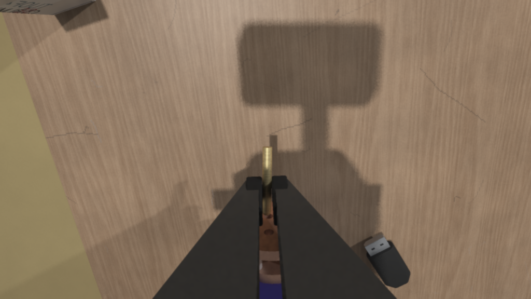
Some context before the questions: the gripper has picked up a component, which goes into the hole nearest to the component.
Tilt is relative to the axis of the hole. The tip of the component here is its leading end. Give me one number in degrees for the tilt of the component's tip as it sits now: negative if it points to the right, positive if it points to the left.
+3°

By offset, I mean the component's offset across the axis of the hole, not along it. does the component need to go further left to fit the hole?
no

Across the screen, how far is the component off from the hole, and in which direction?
0.9 mm to the left

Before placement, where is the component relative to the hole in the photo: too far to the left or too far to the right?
It's too far to the left.

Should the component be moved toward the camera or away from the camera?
away from the camera

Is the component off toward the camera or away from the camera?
toward the camera

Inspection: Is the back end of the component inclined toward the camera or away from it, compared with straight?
The back end is inclined 11° away from the camera.

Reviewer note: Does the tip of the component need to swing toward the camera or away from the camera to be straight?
The tip needs to swing 11° away from the camera.

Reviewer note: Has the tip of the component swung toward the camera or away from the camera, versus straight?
The tip has swung 11° toward the camera.
